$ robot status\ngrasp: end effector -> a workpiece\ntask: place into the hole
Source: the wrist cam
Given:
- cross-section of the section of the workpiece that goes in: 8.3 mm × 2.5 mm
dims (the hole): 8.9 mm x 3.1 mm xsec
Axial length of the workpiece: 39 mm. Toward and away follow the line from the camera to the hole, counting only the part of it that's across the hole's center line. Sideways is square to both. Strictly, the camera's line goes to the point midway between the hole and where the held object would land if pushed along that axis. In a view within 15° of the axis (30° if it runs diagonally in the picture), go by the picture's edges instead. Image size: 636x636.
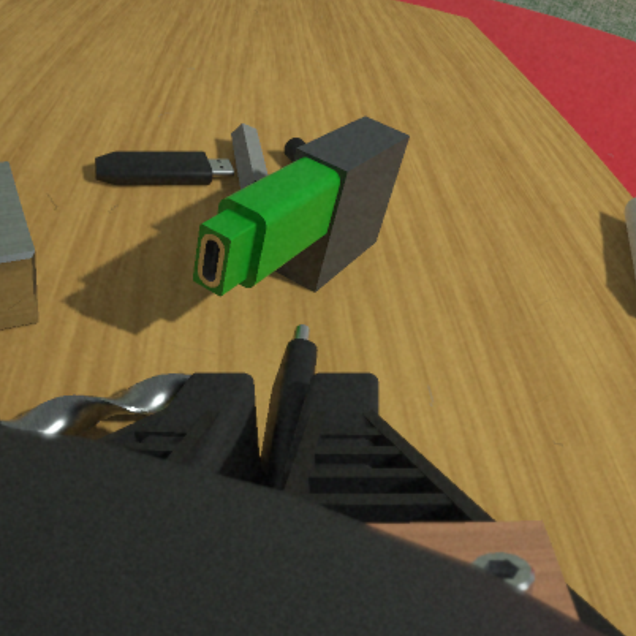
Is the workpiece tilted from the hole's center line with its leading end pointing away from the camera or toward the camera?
Away

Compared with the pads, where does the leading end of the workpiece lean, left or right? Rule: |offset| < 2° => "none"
none

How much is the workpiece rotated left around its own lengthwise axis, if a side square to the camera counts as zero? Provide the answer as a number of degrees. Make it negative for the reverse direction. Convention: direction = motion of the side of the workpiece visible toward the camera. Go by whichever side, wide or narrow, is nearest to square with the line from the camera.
-9

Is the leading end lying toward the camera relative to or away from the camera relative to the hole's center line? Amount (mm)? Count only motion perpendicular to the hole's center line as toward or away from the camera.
6.0 mm toward

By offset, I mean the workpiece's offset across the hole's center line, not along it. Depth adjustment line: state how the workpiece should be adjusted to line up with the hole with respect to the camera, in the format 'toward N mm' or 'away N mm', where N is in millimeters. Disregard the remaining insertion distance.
away 6.0 mm

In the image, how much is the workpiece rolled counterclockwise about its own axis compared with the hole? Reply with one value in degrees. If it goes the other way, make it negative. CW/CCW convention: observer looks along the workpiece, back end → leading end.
-4

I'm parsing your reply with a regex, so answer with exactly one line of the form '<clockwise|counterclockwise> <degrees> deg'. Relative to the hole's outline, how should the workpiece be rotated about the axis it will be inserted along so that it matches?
counterclockwise 4 deg

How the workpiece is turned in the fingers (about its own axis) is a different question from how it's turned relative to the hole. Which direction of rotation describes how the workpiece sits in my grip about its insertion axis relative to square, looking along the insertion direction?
Clockwise

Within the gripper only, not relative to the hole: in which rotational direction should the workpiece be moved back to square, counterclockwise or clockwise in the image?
Counterclockwise

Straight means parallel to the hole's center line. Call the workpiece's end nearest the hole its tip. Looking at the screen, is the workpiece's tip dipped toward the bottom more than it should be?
No

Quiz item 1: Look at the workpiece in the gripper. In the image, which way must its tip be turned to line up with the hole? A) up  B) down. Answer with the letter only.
B

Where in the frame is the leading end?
(298, 341)

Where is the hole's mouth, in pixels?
(210, 260)

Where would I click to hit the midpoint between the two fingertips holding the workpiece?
(285, 435)

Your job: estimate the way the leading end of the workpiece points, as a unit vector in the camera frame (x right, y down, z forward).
[0.02, -0.64, 0.77]

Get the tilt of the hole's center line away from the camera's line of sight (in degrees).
47

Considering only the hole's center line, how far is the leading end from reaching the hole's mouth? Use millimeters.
0.7 mm

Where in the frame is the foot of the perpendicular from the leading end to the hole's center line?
(208, 262)

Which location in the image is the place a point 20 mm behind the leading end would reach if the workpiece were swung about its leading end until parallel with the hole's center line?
(230, 403)

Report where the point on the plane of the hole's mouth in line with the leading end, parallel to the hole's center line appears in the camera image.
(300, 339)
